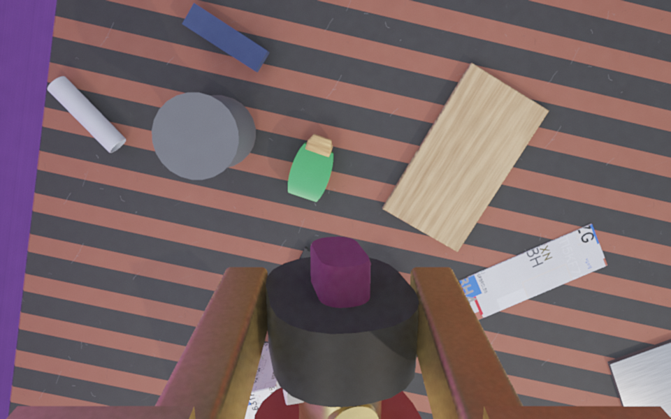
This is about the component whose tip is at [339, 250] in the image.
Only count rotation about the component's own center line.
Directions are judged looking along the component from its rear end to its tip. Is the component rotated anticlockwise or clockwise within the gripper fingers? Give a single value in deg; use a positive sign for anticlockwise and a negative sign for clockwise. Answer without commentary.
-13.7
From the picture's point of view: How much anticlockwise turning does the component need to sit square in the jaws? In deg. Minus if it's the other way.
-13.7
